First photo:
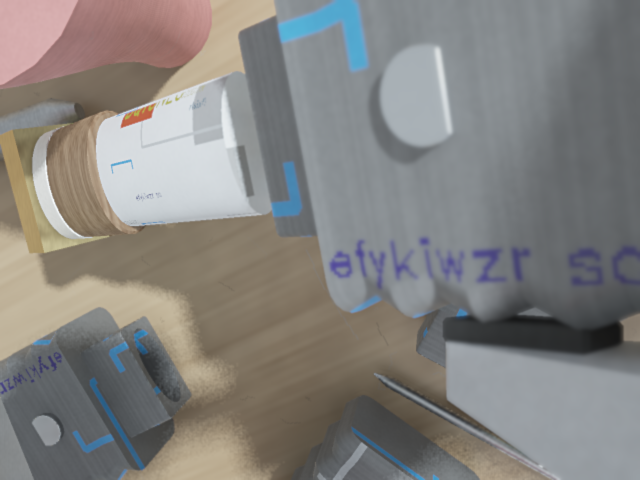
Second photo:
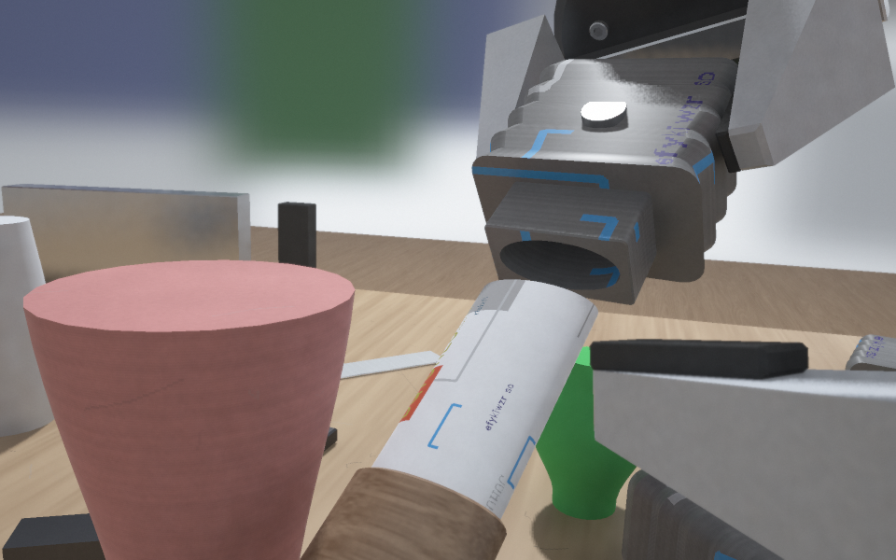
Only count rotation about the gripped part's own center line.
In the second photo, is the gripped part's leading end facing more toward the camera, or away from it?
toward
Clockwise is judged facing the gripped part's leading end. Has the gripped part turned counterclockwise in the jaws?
no
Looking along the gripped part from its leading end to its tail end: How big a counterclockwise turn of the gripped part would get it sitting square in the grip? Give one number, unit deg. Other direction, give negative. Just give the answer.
15
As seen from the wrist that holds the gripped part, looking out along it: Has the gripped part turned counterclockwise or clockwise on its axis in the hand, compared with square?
counterclockwise
